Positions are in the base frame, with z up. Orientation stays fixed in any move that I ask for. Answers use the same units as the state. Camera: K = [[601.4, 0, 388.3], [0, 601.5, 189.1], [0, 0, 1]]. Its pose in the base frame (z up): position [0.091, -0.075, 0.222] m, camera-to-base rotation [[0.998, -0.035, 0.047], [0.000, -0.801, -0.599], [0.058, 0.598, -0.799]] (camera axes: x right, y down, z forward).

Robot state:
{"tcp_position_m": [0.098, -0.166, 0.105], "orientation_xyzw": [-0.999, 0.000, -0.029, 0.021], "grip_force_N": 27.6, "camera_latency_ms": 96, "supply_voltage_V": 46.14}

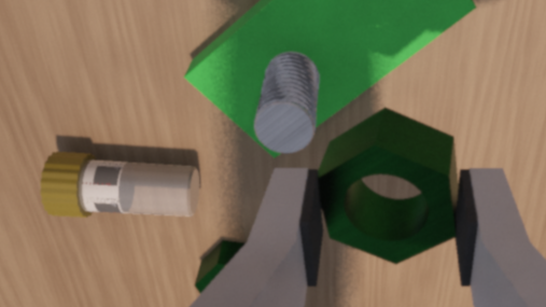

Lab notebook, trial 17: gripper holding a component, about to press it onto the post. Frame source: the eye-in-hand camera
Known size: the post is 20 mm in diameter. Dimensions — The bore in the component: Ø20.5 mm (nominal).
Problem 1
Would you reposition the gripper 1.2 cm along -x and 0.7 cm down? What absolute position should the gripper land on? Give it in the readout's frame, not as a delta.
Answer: [0.086, -0.166, 0.098]

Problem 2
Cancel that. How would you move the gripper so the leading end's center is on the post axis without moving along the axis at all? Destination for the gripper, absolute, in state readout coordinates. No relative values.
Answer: [0.065, -0.176, 0.105]
